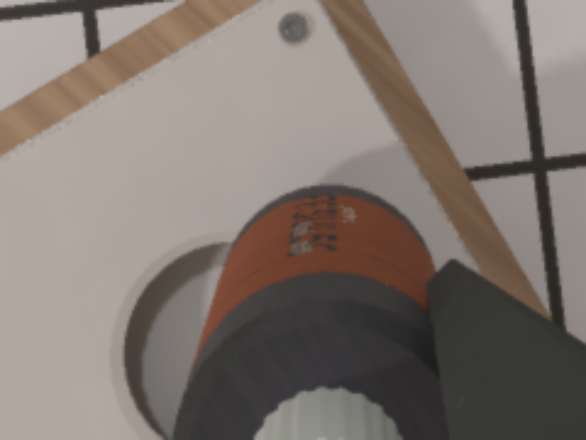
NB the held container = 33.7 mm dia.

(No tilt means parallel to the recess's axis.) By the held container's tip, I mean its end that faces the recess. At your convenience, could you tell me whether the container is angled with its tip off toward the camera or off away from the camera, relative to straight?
Away
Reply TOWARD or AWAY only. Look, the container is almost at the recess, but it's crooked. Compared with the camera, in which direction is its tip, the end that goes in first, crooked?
AWAY
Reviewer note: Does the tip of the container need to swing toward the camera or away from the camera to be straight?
The tip needs to swing 2° toward the camera.
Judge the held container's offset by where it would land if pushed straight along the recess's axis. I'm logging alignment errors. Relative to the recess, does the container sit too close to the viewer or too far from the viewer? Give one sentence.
It sits too close to the viewer.
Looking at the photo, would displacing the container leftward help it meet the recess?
Yes
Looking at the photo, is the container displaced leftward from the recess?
No
